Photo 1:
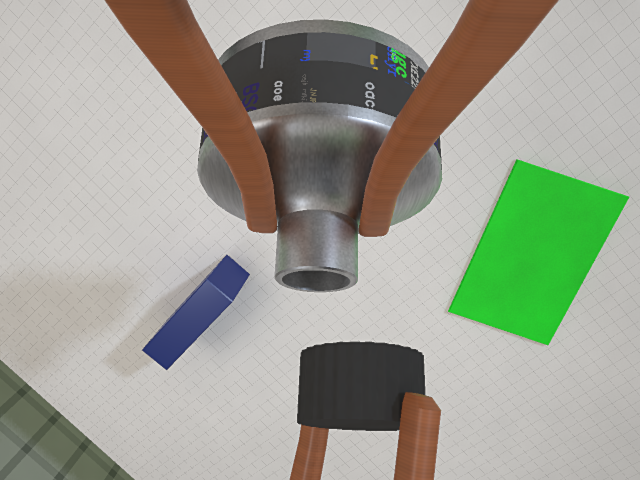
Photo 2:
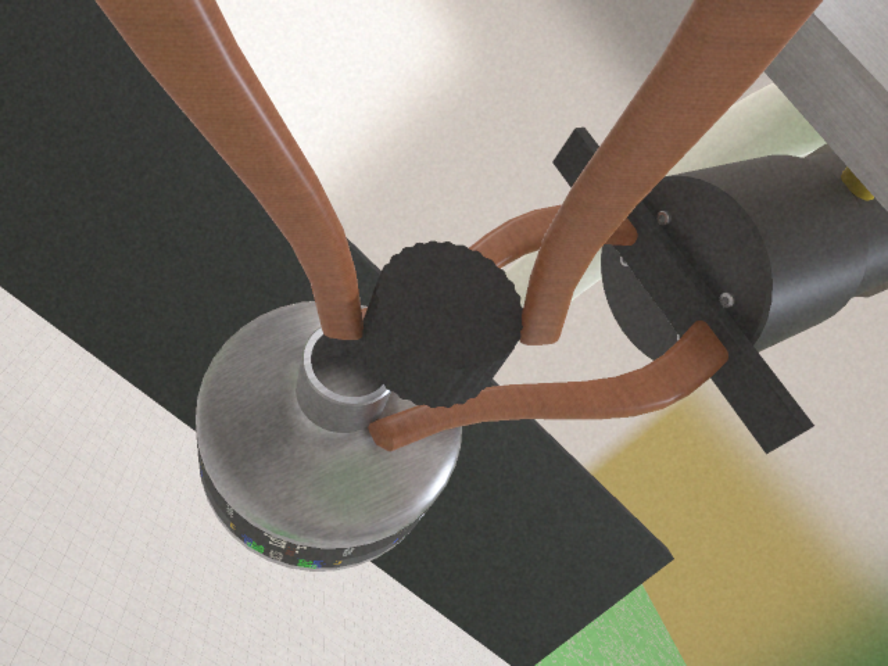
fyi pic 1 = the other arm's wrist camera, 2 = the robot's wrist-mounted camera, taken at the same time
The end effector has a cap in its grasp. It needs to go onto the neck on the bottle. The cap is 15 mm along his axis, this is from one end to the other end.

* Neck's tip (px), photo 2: [351, 360]

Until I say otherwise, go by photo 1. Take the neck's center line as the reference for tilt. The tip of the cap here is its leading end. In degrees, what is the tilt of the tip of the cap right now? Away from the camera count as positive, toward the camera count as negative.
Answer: +2°

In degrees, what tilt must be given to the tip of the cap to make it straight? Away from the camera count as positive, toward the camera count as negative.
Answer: -2°
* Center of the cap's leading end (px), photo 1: [361, 355]
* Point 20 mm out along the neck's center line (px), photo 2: [366, 313]
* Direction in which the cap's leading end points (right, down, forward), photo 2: [-0.28, 0.52, 0.81]
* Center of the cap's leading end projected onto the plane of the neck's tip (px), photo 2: [408, 388]
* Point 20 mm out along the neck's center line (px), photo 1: [313, 359]
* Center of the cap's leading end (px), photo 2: [429, 344]
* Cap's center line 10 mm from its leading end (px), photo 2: [444, 317]

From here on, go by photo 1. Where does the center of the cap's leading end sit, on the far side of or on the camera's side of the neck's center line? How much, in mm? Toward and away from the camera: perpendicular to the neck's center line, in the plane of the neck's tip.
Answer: 8 mm to the camera's side
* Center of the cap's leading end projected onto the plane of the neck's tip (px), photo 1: [361, 272]
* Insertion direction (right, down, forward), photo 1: [0.03, -0.93, 0.37]
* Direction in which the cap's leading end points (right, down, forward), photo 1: [0.04, -0.91, 0.41]
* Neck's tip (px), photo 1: [316, 281]
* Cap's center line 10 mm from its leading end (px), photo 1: [361, 400]
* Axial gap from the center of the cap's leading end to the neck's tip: 20 mm

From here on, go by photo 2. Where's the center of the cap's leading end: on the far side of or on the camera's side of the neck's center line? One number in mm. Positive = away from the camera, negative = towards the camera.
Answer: -1

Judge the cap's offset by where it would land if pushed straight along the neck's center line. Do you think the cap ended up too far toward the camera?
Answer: Yes

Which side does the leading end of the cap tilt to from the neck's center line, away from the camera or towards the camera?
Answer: Towards

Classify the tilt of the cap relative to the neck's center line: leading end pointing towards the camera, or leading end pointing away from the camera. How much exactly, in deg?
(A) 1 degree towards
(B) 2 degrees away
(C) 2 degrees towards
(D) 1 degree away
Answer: C
